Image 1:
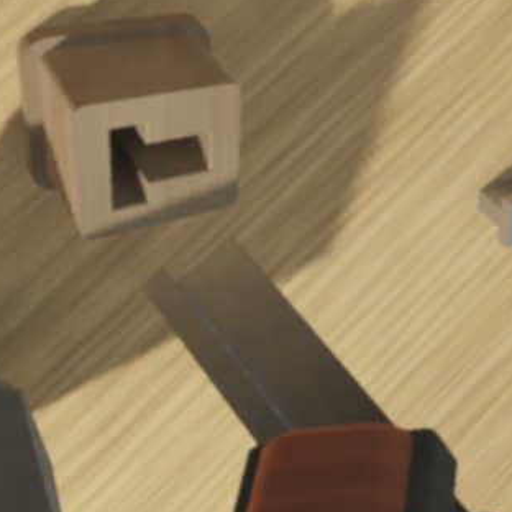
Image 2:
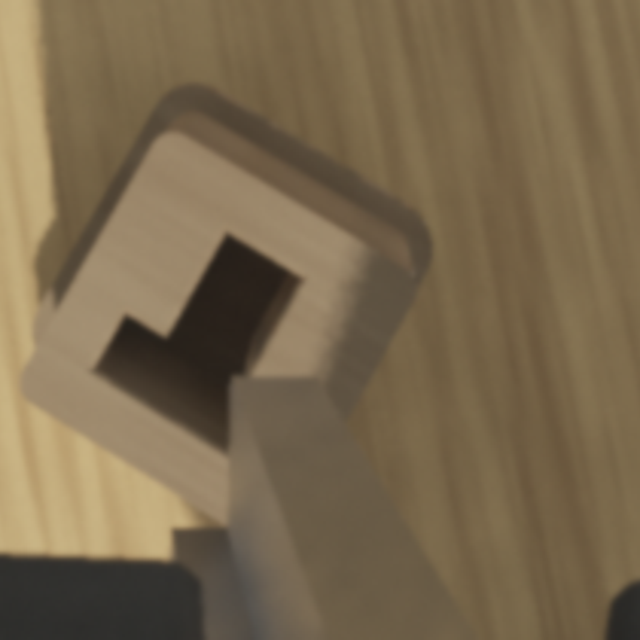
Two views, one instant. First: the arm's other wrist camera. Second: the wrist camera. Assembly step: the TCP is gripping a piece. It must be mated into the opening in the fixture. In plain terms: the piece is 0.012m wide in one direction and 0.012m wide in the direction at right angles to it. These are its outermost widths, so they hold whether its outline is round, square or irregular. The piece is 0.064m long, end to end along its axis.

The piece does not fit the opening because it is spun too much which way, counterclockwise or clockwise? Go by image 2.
counterclockwise
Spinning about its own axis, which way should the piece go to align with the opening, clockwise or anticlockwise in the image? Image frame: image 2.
It should go clockwise.
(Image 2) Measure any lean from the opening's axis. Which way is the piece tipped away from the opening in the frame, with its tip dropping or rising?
dropping
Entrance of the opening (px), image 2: [217, 335]
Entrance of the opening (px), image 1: [162, 160]
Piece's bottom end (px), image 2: [271, 480]
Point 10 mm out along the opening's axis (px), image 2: [207, 369]
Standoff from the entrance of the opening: 19 mm
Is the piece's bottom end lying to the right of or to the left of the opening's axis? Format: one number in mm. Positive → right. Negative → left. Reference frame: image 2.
5
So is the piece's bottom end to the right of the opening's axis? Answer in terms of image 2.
Yes
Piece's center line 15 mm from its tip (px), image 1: [261, 349]
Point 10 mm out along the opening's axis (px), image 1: [188, 198]
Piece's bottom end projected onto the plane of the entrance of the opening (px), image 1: [152, 198]
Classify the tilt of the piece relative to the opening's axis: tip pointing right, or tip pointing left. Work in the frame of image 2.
Left
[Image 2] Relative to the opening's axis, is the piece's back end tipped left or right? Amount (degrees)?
7.6° right
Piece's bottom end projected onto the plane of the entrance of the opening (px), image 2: [281, 399]
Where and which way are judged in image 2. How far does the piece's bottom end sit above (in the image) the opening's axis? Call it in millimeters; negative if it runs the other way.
-4
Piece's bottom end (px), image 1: [202, 275]
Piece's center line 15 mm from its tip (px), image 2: [298, 553]
